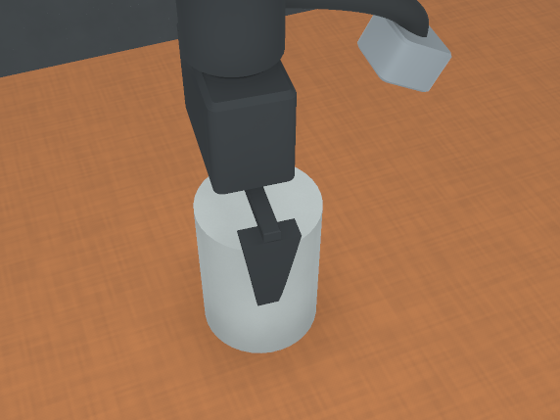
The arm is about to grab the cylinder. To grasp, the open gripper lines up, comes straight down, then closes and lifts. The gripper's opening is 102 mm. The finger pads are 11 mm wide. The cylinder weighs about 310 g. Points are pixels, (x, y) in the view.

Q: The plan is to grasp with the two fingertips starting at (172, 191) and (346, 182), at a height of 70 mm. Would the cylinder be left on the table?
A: Yes
